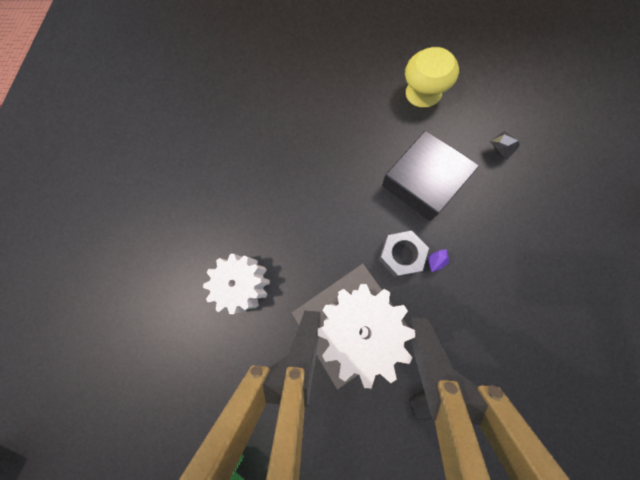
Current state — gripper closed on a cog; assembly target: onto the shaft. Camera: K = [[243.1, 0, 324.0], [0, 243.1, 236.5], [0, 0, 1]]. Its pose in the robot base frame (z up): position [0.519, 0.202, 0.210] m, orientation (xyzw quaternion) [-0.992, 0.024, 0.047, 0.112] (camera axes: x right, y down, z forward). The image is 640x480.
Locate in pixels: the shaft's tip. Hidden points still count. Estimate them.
(357, 330)
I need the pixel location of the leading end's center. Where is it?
(362, 331)
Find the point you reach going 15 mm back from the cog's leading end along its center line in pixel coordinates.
(364, 332)
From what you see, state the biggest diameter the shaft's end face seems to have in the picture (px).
10
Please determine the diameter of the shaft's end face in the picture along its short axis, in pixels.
10
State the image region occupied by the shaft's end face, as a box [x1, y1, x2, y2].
[353, 325, 362, 336]
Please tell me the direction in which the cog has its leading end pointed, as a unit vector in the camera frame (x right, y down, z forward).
[0.08, 0.34, 0.94]
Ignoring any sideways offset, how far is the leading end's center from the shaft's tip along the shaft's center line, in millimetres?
Can't tell exactly when looking along the axis: about 0 to 13 mm. A side view would help.
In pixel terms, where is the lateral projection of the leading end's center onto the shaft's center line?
(358, 331)
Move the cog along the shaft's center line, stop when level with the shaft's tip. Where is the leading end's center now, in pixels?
(362, 331)
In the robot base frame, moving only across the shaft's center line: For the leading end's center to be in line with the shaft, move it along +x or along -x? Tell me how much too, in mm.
2.5 mm -x
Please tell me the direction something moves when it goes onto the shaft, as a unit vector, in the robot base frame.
[0.00, 0.00, -1.00]
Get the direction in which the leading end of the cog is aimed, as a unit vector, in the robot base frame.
[-0.02, -0.13, -0.99]
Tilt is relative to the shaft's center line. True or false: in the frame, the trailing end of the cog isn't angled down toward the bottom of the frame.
True
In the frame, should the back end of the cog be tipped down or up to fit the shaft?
down
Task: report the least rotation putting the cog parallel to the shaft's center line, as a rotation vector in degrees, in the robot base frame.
[7, -1, 0]
